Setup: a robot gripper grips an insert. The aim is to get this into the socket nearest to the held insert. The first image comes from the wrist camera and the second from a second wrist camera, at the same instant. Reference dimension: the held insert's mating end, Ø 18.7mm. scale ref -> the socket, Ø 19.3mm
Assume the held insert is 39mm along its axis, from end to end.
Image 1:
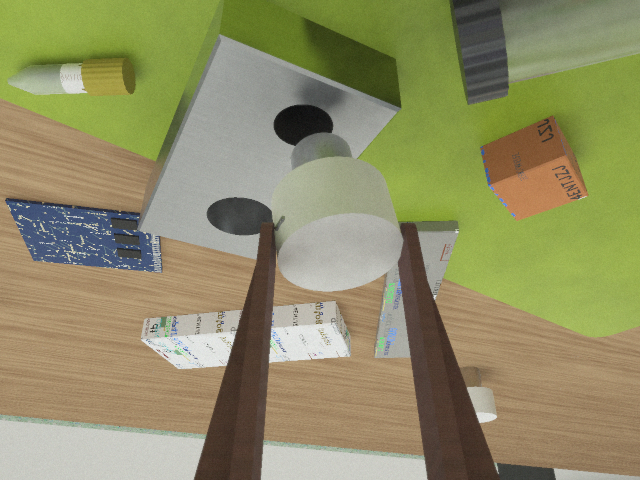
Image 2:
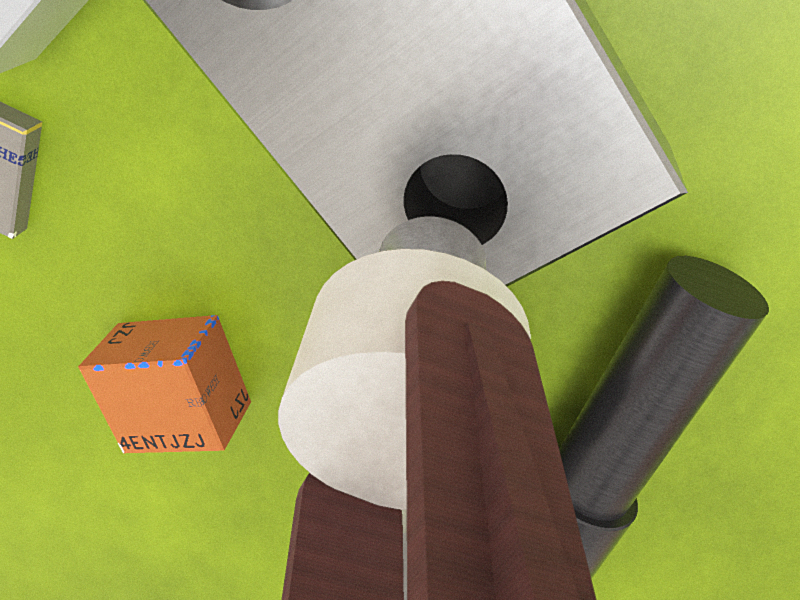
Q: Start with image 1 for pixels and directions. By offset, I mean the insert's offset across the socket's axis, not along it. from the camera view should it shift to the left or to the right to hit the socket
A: to the left

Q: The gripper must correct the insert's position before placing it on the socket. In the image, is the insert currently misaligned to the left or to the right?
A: To the right

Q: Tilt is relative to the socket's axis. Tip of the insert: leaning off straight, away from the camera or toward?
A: Away

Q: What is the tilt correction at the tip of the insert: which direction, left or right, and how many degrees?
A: Right, 8°

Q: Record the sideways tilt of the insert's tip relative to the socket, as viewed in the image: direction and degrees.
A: Left, 8°
